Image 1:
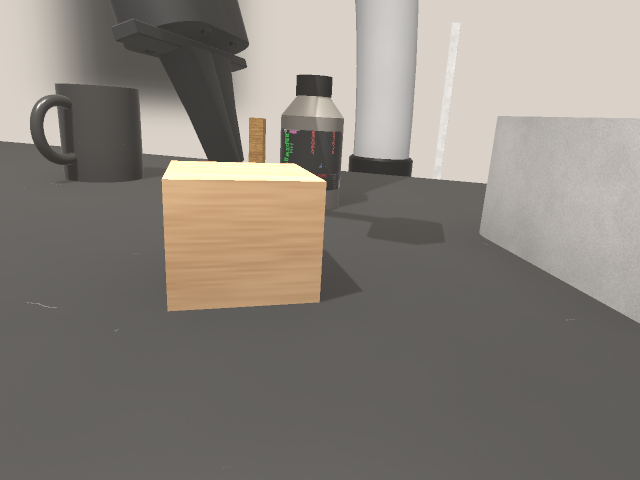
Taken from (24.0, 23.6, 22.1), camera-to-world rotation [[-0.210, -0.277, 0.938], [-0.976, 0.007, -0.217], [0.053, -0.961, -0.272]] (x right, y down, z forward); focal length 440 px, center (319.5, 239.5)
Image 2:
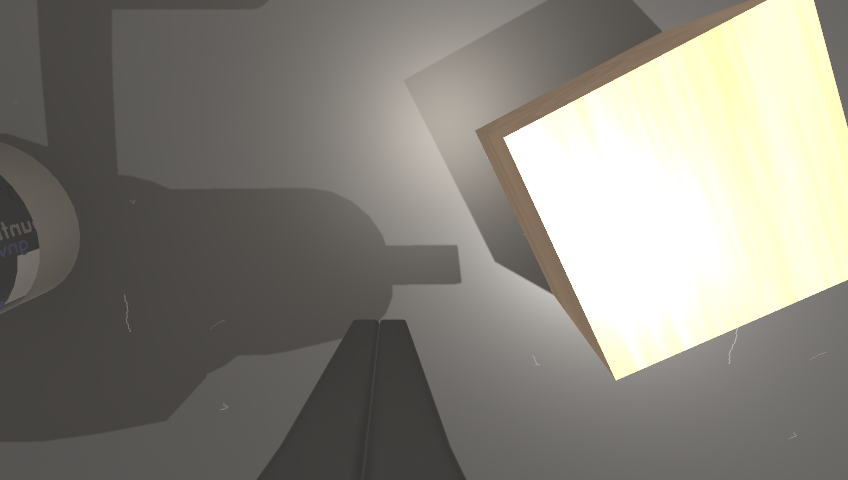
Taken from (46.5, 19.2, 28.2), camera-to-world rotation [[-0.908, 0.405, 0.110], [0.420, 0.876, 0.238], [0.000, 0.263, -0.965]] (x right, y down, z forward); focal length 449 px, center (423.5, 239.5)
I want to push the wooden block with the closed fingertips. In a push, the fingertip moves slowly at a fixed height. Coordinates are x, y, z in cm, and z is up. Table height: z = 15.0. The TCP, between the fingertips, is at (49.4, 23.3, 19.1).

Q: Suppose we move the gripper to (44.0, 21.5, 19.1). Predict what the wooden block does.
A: It slides, and turns clockwise by about 20° (seen from above).

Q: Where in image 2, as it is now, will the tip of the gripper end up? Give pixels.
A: (578, 168)
